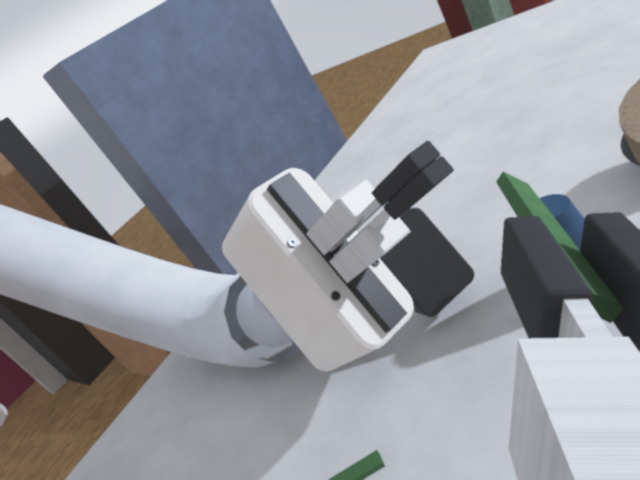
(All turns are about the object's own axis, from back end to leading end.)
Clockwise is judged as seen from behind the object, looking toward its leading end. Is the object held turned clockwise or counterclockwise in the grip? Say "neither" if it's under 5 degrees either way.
clockwise

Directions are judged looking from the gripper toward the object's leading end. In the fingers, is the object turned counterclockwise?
no

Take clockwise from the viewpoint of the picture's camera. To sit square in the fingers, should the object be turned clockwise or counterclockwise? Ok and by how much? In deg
counterclockwise, 30 degrees
